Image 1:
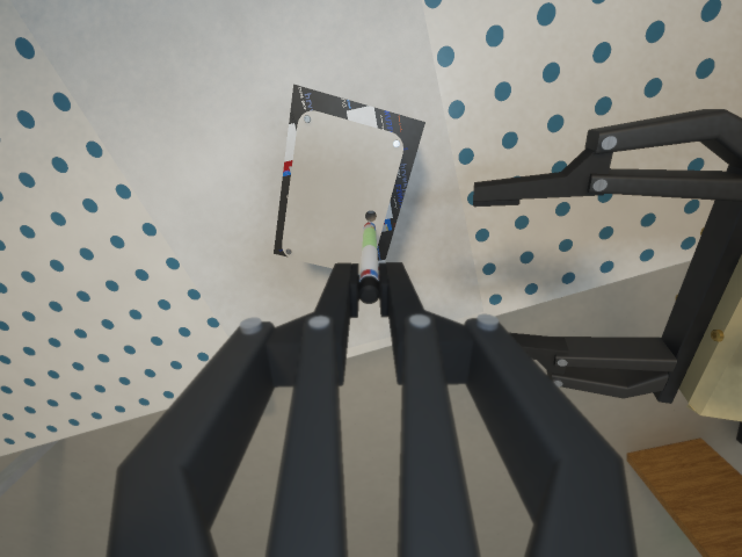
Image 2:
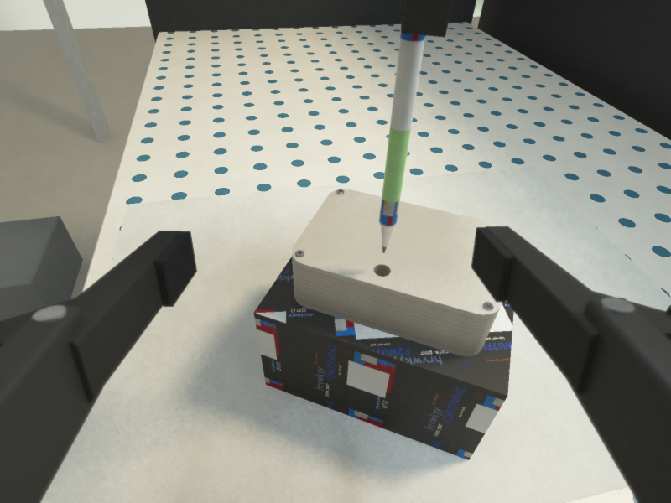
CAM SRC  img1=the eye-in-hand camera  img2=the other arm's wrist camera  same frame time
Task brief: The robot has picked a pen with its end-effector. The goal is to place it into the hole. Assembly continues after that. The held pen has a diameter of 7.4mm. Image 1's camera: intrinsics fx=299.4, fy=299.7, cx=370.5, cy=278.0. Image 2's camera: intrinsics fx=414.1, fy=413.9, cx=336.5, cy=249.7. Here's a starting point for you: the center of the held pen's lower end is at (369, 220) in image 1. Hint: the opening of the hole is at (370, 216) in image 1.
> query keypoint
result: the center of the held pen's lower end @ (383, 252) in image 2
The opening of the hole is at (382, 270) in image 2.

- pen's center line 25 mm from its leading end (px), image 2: (389, 207)
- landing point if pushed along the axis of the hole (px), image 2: (381, 269)
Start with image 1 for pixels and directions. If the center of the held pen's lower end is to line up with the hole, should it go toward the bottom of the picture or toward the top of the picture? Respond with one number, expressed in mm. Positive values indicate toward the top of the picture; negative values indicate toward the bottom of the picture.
0.4
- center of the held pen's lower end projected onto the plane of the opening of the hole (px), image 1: (369, 216)
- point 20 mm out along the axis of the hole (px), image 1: (370, 223)
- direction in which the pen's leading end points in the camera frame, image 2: [-0.02, 0.74, 0.67]
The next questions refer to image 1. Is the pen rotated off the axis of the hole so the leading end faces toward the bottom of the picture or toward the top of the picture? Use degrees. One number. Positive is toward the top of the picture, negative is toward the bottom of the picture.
0.2
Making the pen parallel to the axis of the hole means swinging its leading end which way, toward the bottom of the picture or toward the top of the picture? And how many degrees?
0.2° down
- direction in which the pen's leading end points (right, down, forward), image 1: [0.00, -0.43, 0.90]
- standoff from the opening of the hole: 10.3 mm
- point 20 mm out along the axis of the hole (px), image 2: (386, 237)
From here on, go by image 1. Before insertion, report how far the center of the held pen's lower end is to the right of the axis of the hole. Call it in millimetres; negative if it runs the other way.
-0.7
